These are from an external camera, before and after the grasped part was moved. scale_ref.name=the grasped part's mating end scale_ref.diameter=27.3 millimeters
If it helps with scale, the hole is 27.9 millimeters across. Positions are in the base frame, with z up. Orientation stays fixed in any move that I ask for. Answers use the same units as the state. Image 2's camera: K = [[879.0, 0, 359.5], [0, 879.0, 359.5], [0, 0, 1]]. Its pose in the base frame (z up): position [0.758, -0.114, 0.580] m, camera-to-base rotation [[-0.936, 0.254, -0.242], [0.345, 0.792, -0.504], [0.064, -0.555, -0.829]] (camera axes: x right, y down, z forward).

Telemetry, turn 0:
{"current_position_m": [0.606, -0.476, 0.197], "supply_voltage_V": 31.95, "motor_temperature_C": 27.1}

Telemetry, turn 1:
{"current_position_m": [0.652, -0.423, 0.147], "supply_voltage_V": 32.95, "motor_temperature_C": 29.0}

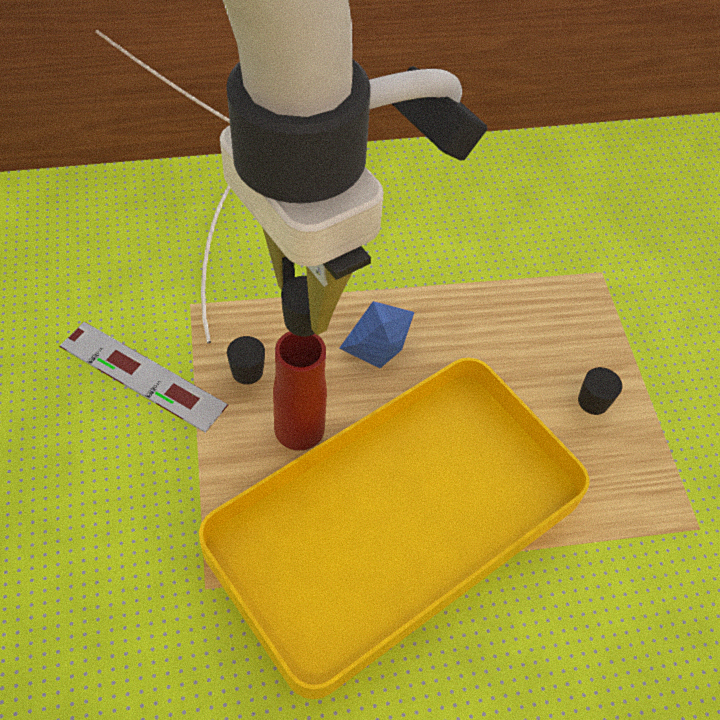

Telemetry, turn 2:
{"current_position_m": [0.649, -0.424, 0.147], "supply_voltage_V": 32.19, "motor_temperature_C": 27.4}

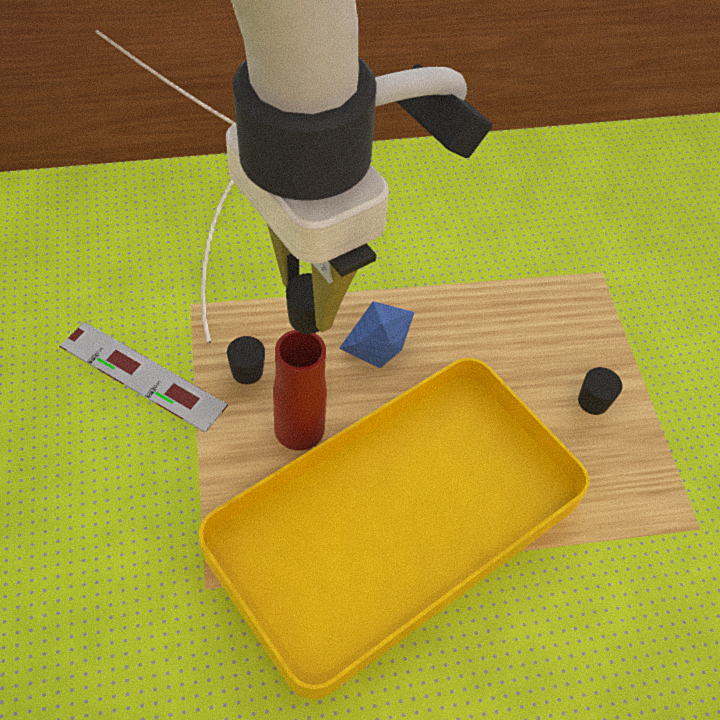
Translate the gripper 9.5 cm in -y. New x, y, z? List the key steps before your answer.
Now at [0.649, -0.424, 0.147]
Move by [0.000, -0.095, 0.000]
x: 0.649 + 0.000 = 0.649
y: -0.424 - 0.095 = -0.519
z: 0.147 + 0.000 = 0.147
Answer: [0.649, -0.519, 0.147]
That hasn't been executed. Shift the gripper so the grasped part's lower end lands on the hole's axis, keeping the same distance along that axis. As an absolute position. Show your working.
Now at [0.649, -0.424, 0.147]
Move by [0.006, 0.004, 0.000]
x: 0.649 + 0.006 = 0.655
y: -0.424 + 0.004 = -0.420
z: 0.147 + 0.000 = 0.147
Answer: [0.655, -0.420, 0.147]
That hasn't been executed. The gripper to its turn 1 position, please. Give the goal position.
[0.652, -0.423, 0.147]
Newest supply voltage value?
32.19 V
